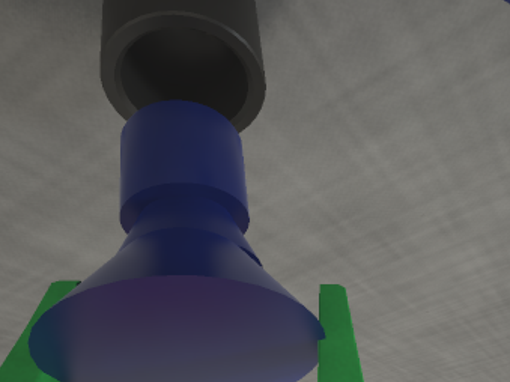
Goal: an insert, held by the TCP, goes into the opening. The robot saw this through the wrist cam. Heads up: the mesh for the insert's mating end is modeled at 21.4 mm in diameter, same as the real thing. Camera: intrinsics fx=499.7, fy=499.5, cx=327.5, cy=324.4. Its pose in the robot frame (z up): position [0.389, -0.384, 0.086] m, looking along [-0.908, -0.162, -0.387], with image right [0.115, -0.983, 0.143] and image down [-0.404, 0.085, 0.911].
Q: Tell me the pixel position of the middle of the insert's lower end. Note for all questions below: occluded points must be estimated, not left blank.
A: (183, 143)

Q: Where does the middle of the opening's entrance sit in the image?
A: (186, 89)

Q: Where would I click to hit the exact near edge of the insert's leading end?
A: (181, 100)

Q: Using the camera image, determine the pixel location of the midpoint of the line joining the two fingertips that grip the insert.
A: (203, 290)

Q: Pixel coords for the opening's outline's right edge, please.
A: (248, 94)

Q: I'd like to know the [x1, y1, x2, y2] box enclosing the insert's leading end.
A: [124, 100, 238, 179]

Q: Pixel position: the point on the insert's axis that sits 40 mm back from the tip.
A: (192, 346)

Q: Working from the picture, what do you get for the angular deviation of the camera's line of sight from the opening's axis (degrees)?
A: 41.3°

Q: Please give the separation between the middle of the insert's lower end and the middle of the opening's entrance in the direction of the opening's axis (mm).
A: 11.4 mm

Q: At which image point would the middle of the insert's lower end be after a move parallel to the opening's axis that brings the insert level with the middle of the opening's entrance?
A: (181, 98)

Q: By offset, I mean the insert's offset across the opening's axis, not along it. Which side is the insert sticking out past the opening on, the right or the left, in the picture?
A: left

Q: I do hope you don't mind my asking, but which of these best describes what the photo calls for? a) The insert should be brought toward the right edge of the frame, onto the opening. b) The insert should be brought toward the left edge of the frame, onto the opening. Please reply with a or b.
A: a

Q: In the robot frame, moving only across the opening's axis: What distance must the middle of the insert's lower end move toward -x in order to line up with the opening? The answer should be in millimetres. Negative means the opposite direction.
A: -2.1

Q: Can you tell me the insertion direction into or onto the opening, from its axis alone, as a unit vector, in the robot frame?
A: [0.00, 0.00, -1.00]

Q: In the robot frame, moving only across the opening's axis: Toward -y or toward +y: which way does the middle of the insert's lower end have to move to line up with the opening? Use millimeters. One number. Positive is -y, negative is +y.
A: 1.3

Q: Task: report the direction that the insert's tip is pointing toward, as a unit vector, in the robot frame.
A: [0.02, 0.00, -1.00]

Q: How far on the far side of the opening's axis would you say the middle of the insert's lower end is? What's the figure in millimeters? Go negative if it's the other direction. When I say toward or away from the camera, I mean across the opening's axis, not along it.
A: 2.2

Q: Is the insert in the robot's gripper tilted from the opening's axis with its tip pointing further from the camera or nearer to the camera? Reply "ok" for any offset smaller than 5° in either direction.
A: ok

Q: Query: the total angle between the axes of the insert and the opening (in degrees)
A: 1.2°
